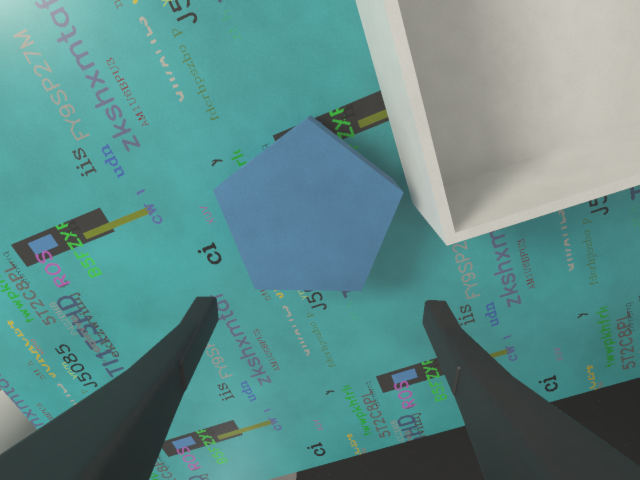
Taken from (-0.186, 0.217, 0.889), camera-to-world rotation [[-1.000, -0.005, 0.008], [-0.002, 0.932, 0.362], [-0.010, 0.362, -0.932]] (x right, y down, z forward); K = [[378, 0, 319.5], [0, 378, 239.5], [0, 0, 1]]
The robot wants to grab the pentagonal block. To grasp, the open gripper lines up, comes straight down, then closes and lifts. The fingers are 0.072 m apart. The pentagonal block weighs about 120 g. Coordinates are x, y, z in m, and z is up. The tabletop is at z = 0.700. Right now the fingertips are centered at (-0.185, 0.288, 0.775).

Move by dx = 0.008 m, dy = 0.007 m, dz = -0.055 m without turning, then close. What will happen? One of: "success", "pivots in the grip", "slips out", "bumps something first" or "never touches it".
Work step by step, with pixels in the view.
Open fingertips: (232, 262) and (378, 264)
Their height above the table: 0.019 m
Way in: clear.
The fingers overlap it by 0.009 m from their tips.
Width at the pads: 0.059 m
Once gripped, the pads press on it about 20° from head-on.
Weight: about 120 g
Center of mass: (309, 211), 0.025 m horizontally from the middle of where it's gripped
The pads can hold that.
Answer: success
